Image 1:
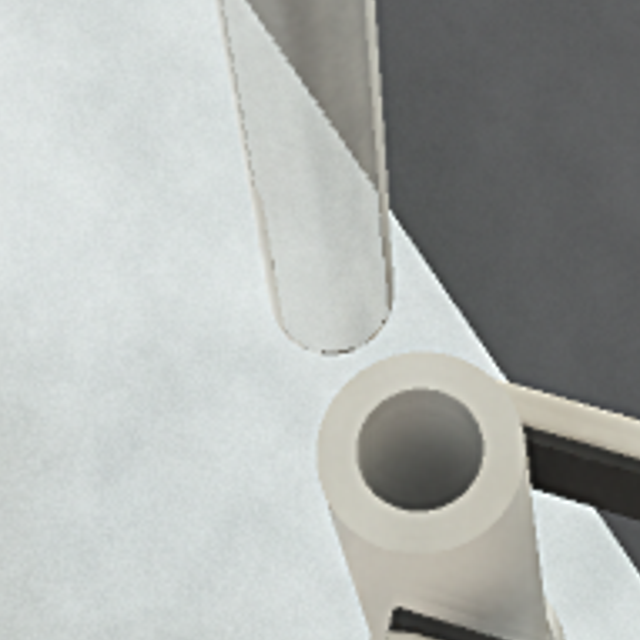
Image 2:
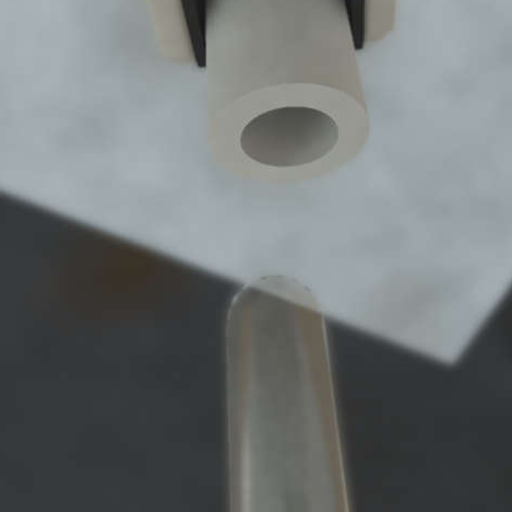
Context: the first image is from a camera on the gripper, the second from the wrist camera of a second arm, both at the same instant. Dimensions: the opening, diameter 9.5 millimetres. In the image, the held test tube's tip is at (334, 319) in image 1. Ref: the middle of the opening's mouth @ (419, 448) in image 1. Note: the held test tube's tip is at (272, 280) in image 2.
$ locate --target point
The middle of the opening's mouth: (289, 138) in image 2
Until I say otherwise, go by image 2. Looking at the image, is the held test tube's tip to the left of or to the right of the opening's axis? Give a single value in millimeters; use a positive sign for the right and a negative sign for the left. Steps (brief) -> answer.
Tip at (272, 280), opening at (289, 138)
Gap along the axis ≈ 11.8 mm
Pushed straight in, it lands at (263, 175)
Its miss has a component of 29.4 px to the left
Scale that way ≈ 9.99 px/mm
Offset = 29.4 / 9.99 = 2.9 mm
Answer: -2.9
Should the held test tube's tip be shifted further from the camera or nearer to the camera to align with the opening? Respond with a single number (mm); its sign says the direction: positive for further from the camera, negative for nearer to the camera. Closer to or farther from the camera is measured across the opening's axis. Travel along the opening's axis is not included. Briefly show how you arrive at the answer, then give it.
Image 2: tip at (272, 280), opening at (289, 138)
Image 1: tip at (334, 319), opening at (419, 448)
Let g be the gap along the axis, d the offset away from image 2's camera, and s the offset to the right in image 2
s ≈ -2.9 mm
In image 2 it looks 12.9 mm out along the axis: 0.8 g + 0.6 d + 0.02 s = 12.9
In image 1 it looks -3.9 mm across the axis (right is positive): -0.88 d - 0.47 s = -3.9
Solving: g = 11.7 mm, d = 6.0 mm
Answer: -6.0
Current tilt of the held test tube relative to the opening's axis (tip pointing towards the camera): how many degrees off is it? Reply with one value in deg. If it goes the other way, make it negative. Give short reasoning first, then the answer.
Tip at (272, 280)
10 mm back along its center line: (280, 388)
If it were straight, that would be at (281, 390)
The difference has a component of 2.2 px nearer to the camera
At about 2.86 px/mm, that's 2.2 / 2.86 = 0.8 mm
Its tail end leans asin(0.8 / 10) = 5° that way, so its tip points further from the camera
Answer: -5
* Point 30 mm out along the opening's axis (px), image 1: (372, 240)
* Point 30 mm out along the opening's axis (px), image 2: (329, 491)
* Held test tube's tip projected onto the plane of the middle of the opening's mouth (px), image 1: (355, 393)
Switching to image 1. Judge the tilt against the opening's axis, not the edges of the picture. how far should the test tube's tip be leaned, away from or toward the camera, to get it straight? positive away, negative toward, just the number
-2°
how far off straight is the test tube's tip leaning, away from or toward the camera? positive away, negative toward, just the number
+2°
